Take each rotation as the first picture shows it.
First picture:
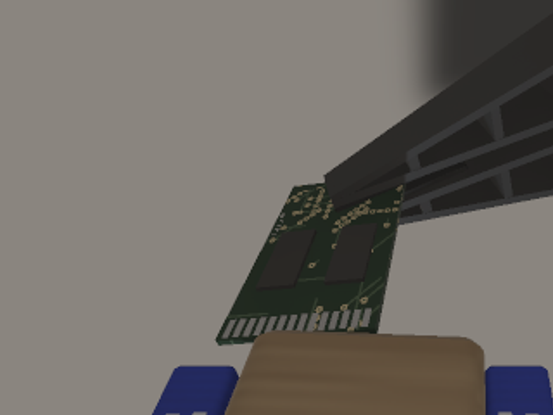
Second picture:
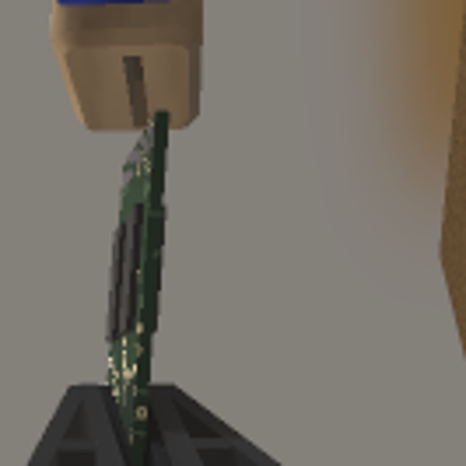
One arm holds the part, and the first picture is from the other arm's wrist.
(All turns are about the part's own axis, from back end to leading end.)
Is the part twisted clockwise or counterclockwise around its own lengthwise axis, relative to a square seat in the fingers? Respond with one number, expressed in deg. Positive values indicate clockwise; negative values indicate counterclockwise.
0
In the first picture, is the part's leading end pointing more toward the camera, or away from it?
Toward
